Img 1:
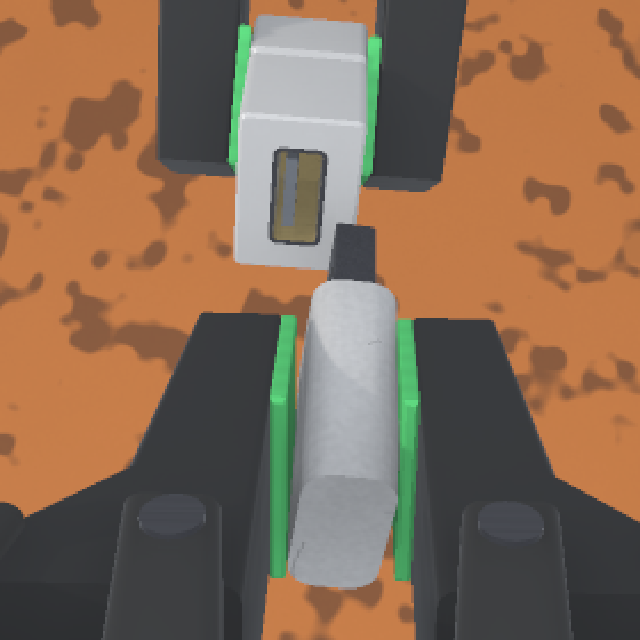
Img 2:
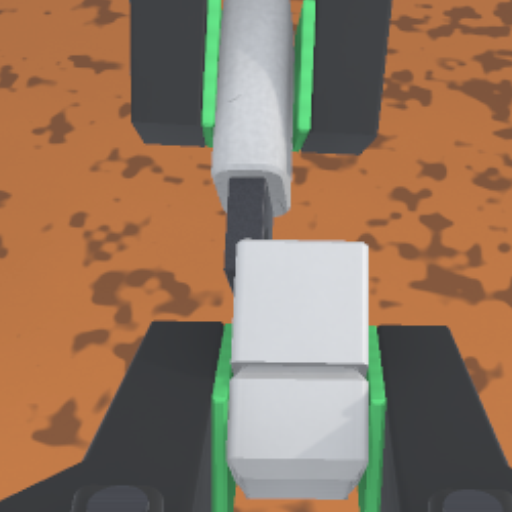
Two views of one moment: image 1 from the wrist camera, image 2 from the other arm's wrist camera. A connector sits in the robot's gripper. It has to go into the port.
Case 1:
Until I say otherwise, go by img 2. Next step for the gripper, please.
Turn the connector 3 degrees anticlockwise, as seen from its rear end. Move the connector 6.3 mm to the right and 8.7 mm toward the viewer. Then slide it straight in.

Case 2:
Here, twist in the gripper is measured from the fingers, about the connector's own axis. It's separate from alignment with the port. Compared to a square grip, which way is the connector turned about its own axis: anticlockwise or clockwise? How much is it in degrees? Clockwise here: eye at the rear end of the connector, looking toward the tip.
clockwise, 7 degrees
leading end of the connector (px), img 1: [348, 263]
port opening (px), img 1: [297, 198]
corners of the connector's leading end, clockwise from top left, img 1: [336, 221], [376, 226], [360, 303], [322, 299]
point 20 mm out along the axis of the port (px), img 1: [286, 321]
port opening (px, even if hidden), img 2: [302, 270]
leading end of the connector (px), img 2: [247, 286]
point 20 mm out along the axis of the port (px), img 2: [306, 112]
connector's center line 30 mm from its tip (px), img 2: [258, 69]
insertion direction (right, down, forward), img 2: [-0.01, 0.92, -0.39]
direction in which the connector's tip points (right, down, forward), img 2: [-0.01, 0.92, -0.39]
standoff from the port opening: 0.6 mm
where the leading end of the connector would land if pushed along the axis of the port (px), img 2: [247, 291]
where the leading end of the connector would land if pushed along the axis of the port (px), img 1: [348, 260]
